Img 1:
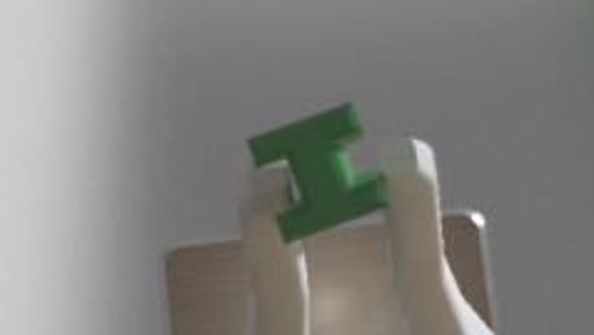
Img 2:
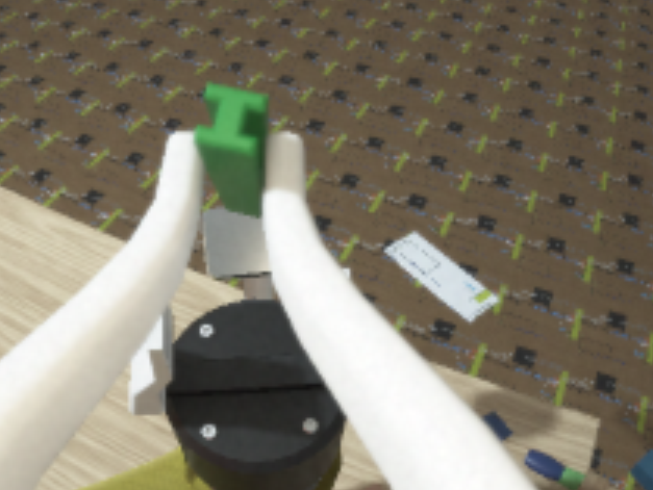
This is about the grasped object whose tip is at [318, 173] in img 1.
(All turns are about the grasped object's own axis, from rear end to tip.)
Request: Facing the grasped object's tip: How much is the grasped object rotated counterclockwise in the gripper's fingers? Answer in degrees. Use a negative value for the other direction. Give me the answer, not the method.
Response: 13
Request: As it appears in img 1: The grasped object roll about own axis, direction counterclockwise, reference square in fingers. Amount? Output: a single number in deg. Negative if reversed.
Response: 13
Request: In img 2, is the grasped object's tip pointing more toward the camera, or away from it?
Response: away
